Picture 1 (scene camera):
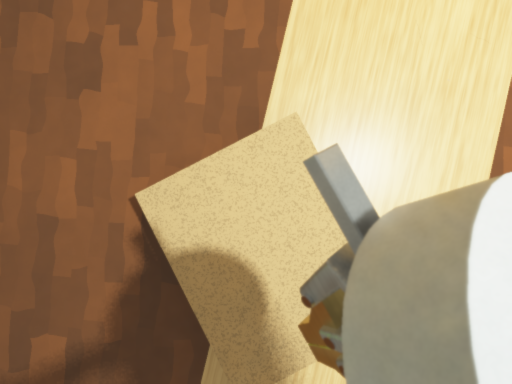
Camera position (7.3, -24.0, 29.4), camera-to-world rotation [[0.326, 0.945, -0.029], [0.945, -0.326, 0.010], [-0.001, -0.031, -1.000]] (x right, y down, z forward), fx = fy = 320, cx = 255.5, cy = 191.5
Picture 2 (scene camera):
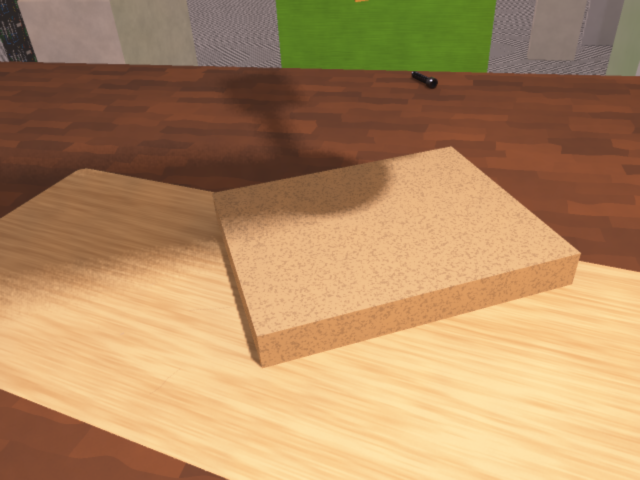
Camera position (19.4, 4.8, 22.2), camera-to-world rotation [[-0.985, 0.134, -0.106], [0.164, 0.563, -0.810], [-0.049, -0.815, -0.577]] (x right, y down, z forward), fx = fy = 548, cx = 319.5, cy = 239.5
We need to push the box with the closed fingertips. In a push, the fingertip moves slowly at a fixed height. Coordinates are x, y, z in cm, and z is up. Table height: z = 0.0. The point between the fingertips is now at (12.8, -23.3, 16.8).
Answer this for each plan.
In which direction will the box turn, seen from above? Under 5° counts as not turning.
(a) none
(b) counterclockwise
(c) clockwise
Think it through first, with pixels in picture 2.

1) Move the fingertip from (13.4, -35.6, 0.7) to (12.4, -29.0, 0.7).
Center of mass: (376, 234)
Path: (324, 168) to (352, 208)
The line of the push goes through the center of mass.
That leaves almost no lever to turn it.
Answer: a
